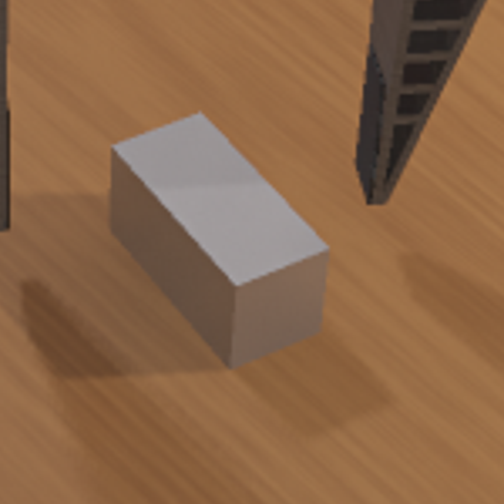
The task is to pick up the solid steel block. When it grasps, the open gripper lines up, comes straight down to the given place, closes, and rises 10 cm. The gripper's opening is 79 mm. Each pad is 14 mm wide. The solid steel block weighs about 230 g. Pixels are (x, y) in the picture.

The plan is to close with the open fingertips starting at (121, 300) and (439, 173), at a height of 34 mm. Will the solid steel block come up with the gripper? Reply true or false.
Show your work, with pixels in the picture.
Way in: clear.
Between the pads: nothing. They close 8 mm short of it.
Answer: false
